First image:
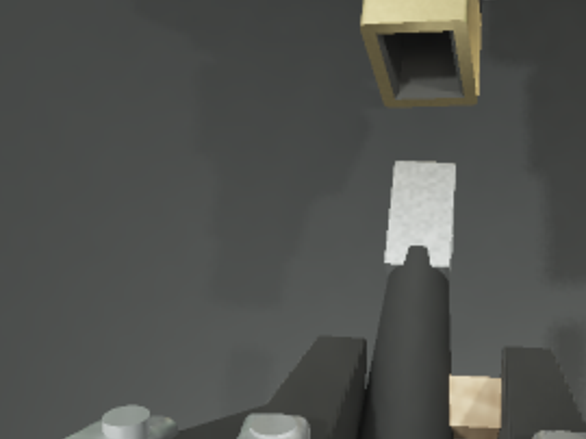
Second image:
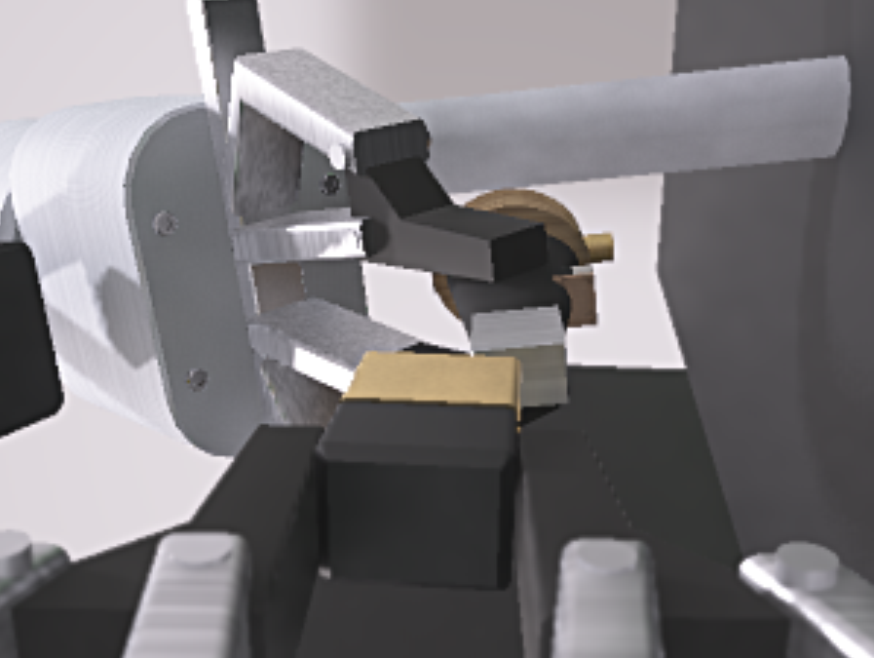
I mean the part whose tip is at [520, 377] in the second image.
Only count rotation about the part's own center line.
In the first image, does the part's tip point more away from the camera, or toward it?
away
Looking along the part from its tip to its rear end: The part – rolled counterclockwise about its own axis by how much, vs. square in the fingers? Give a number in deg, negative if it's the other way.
0
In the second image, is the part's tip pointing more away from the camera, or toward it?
toward
